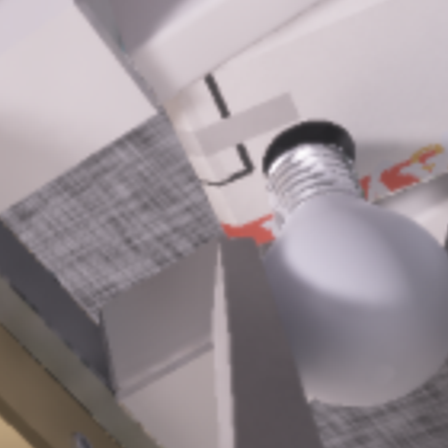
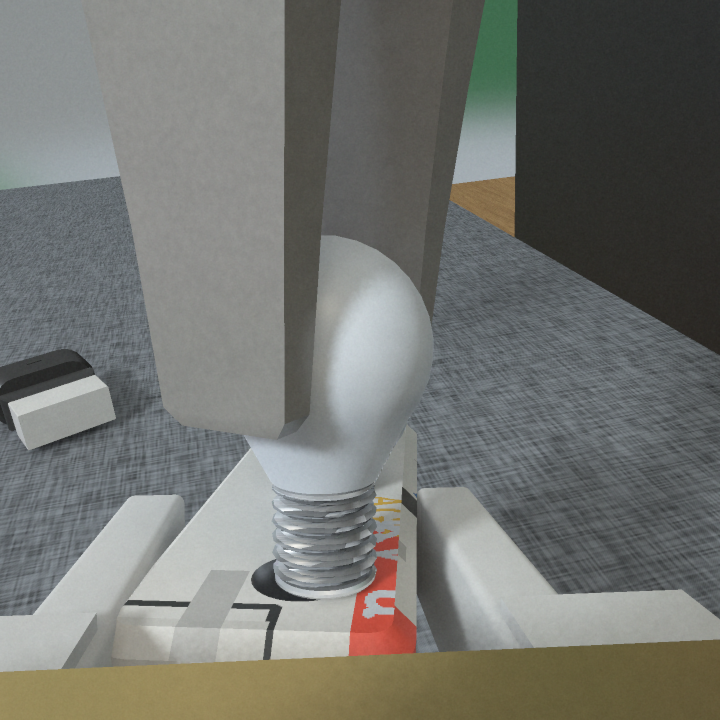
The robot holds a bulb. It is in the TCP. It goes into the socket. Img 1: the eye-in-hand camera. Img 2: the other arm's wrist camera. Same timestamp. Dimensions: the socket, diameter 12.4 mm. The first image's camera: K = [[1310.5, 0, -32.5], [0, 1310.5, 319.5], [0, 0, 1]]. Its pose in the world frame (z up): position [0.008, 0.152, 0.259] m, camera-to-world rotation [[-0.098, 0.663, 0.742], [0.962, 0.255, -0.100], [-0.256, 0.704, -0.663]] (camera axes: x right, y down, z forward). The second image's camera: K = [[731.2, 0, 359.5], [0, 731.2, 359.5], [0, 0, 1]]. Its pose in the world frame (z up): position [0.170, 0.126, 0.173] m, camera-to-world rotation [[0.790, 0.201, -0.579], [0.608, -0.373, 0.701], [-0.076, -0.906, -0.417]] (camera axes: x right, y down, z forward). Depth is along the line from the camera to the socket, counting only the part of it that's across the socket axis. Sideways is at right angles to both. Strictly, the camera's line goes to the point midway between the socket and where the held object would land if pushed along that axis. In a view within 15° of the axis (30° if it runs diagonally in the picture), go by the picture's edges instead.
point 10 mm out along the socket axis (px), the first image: [324, 203]
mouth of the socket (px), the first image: [308, 159]
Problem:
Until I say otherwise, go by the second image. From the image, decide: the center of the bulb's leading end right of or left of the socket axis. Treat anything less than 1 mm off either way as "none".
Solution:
right
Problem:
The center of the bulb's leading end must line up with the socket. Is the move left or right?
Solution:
left
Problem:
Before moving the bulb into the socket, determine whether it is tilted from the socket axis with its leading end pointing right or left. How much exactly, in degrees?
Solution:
0°
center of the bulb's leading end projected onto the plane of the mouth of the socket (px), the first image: [307, 175]
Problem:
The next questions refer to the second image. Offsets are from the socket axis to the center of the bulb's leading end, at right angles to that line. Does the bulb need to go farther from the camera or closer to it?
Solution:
Farther from the camera, by 1 mm.
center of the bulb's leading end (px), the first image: [308, 177]
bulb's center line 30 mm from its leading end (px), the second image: [321, 316]
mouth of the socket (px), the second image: [304, 576]
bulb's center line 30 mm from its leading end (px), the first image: [361, 324]
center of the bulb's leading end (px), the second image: [325, 576]
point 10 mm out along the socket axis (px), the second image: [303, 493]
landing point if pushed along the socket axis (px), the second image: [325, 580]
